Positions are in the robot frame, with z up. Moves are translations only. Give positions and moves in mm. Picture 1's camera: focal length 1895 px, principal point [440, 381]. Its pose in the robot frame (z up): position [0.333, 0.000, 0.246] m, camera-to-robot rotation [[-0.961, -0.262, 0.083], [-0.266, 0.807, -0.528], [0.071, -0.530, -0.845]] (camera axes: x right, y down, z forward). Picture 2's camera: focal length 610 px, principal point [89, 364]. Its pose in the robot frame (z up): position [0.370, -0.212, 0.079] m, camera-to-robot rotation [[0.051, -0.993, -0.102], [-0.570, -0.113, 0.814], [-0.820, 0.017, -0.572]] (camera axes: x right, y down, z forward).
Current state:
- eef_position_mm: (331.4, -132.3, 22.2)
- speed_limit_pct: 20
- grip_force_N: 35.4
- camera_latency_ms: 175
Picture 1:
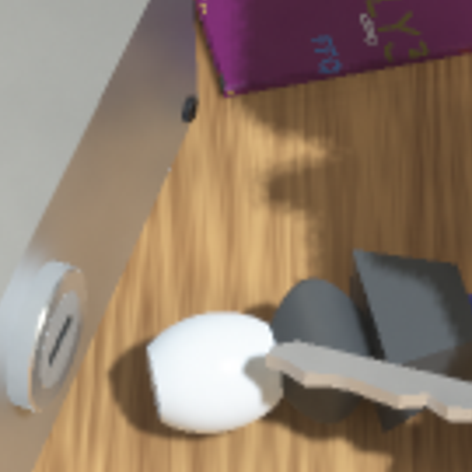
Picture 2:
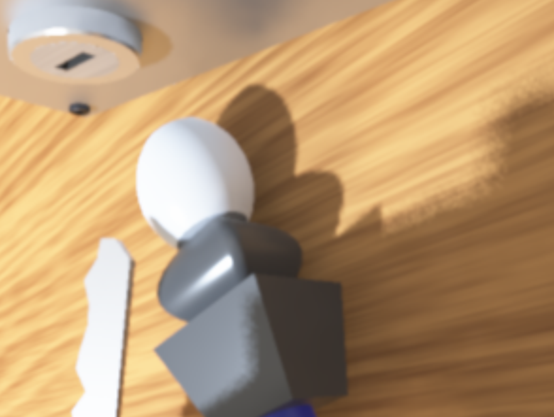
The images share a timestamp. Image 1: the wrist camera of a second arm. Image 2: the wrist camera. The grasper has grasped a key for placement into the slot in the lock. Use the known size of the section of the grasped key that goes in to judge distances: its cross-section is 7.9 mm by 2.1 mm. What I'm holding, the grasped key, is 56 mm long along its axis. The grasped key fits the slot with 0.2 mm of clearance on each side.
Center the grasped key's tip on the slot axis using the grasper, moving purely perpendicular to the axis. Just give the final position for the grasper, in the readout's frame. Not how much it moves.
(331.4, -124.3, 25.1)
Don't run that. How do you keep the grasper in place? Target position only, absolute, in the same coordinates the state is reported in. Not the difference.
(331.4, -132.3, 22.2)
